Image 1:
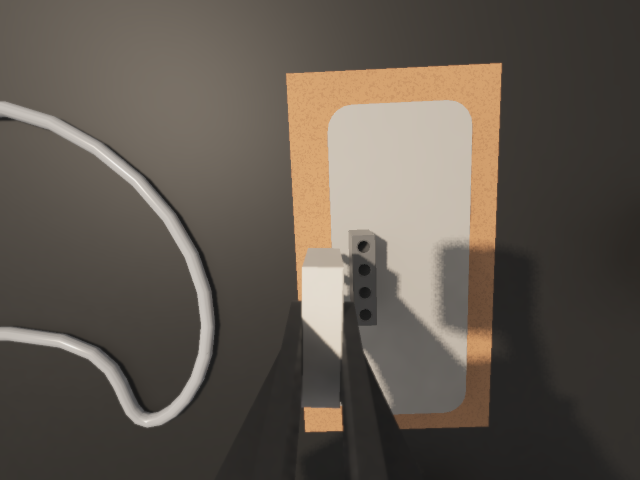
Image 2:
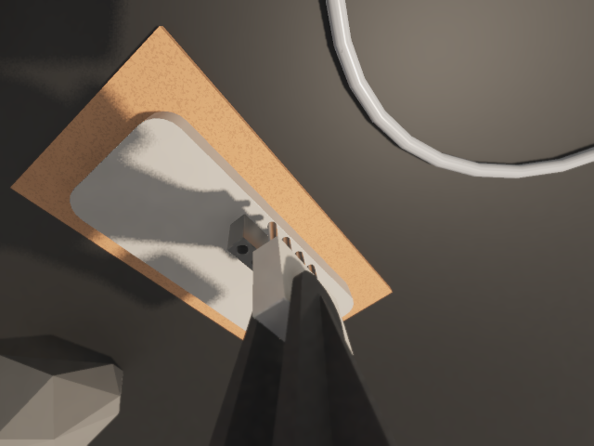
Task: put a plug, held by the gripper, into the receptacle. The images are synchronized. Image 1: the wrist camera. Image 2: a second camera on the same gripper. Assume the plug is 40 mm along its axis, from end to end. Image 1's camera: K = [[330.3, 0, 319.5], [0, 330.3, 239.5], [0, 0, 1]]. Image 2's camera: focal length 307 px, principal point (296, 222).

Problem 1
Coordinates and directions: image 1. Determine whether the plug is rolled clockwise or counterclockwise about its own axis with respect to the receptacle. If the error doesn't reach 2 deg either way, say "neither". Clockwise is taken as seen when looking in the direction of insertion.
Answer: clockwise
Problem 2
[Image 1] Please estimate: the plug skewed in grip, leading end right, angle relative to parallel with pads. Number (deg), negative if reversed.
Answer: 0
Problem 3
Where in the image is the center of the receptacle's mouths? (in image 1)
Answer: (364, 281)
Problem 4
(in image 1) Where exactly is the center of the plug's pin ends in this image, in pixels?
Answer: (323, 287)
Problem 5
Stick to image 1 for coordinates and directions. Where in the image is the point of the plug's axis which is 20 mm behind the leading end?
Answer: (322, 308)
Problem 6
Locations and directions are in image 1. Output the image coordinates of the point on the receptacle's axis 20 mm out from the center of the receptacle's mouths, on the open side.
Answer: (373, 301)
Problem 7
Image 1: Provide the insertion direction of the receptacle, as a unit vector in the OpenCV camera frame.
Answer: [0.01, -0.15, 0.99]
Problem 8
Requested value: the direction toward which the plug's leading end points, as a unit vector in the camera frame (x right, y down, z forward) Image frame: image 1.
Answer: [0.02, -0.15, 0.99]
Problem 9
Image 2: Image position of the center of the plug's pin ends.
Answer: (292, 247)
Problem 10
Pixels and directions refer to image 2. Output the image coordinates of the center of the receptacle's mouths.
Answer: (264, 269)
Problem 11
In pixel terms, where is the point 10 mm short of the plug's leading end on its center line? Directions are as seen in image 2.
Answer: (295, 265)
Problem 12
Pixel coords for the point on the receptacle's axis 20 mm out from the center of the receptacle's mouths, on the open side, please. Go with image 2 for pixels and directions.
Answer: (266, 310)
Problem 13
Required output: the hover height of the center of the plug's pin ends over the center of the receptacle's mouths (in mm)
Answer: 0.7 mm
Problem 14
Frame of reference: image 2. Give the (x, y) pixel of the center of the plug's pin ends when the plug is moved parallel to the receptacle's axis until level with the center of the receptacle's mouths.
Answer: (292, 246)
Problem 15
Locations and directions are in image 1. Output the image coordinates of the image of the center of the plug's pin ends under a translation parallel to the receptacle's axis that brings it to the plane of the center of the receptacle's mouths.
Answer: (323, 287)
